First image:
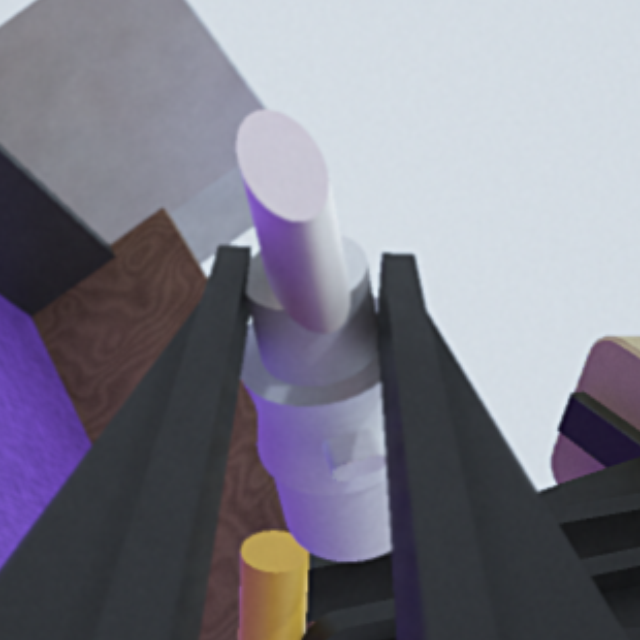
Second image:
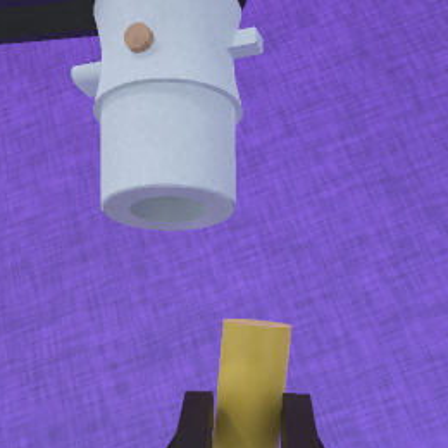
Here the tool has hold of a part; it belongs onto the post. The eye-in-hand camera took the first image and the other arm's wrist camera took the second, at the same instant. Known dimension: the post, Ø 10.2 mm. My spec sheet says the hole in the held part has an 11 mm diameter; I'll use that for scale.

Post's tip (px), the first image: [275, 551]
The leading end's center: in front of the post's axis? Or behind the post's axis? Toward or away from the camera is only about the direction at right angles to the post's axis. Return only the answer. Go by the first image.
In front
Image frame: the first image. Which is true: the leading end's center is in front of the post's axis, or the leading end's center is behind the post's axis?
In front
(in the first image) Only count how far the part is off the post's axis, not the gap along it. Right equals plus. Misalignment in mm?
11.0 mm
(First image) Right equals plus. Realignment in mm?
-11.0 mm
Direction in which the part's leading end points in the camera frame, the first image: [0.17, 0.80, 0.57]
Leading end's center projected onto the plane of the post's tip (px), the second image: [160, 316]
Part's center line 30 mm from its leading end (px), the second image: [167, 11]
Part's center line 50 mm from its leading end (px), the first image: [291, 207]
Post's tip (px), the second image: [257, 323]
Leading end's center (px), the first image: [354, 506]
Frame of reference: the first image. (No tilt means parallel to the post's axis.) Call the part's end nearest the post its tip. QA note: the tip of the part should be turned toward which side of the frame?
Left
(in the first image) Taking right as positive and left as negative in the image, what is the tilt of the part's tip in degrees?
11.3°
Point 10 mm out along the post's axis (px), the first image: [277, 493]
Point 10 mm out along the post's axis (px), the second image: [264, 255]
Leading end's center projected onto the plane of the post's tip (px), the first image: [348, 596]
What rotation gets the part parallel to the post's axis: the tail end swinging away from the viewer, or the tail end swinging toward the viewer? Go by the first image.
Away
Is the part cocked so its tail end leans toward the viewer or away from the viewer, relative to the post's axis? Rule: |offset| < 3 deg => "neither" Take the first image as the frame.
Toward
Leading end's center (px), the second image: [168, 210]
